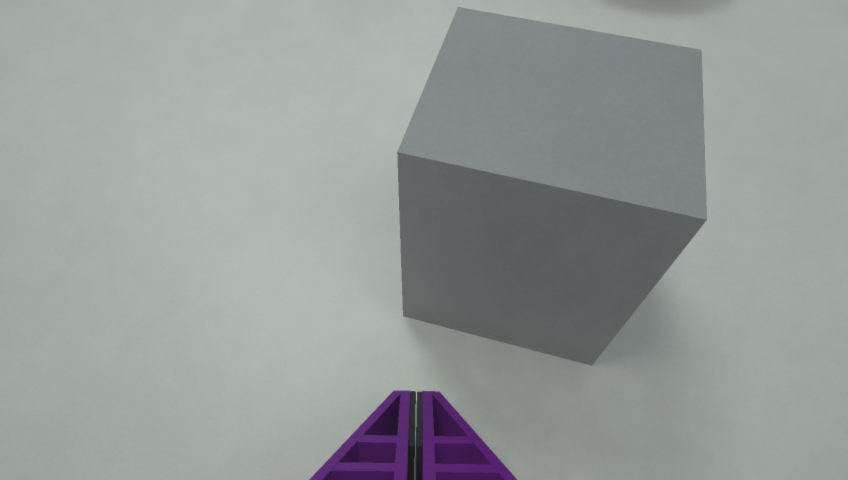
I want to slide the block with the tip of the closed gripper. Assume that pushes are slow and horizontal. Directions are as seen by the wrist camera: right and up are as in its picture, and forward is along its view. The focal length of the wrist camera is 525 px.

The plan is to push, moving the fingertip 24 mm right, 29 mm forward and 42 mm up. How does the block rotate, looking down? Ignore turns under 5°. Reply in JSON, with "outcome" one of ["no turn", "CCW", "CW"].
{"outcome": "CW"}
